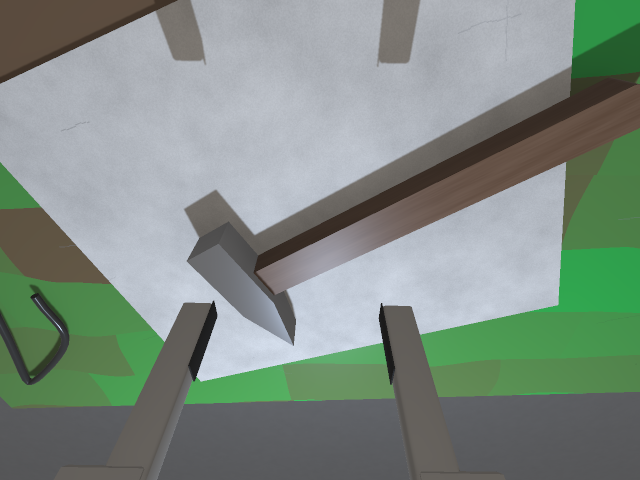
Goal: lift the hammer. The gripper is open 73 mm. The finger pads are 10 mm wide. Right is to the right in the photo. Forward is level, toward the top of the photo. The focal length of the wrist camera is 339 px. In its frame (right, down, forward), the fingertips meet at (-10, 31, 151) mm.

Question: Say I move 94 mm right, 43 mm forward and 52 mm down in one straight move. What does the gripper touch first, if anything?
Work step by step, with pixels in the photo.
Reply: Path of the gripper's tip: (297, 309) to (489, 174)
Height above the table: 88 mm to 36 mm
Nothing is in the way.
Answer: Nothing

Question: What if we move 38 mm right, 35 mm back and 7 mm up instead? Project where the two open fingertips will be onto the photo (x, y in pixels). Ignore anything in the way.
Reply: (301, 370) and (451, 372)

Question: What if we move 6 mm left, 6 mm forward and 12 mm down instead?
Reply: (207, 280) and (364, 282)

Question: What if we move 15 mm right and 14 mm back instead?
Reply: (253, 329) and (408, 332)

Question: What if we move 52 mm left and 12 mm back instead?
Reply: (110, 326) and (266, 328)
